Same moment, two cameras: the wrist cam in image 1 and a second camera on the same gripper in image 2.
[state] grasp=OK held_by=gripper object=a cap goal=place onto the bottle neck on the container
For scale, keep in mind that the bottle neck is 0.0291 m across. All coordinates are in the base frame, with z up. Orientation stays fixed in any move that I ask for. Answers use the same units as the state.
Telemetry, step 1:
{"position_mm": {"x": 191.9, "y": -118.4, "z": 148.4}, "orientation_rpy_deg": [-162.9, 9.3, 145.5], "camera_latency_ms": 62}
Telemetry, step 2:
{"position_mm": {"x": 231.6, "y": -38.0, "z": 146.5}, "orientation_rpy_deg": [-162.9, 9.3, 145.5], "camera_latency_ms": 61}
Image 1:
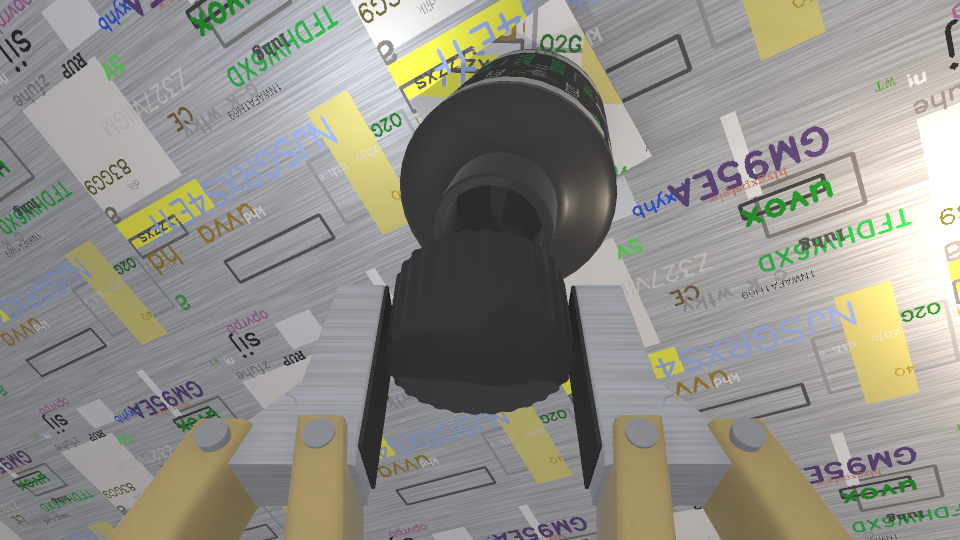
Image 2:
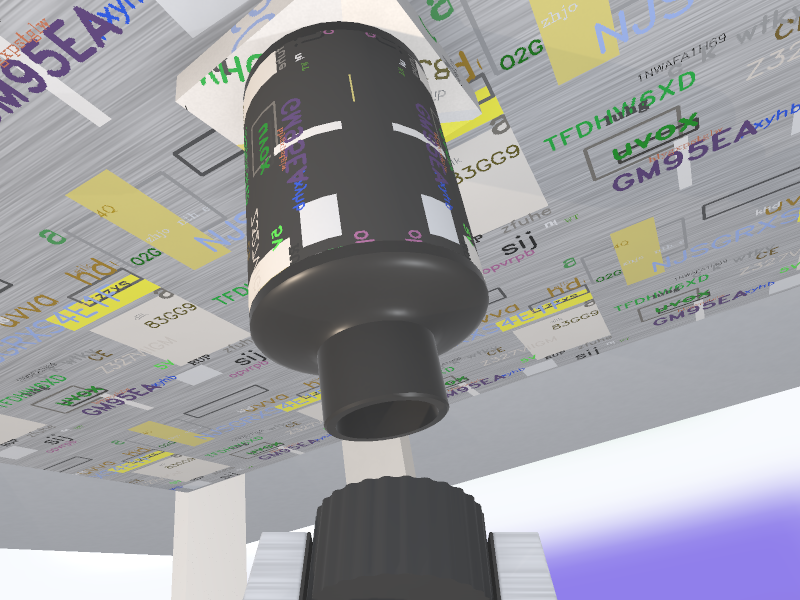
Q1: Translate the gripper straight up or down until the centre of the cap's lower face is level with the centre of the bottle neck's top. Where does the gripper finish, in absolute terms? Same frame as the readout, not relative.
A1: {"x": 231.6, "y": -38.0, "z": 124.1}

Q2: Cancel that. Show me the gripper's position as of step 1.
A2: {"x": 191.9, "y": -118.4, "z": 148.4}

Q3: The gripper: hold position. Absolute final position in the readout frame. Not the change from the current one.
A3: {"x": 231.6, "y": -38.0, "z": 146.5}
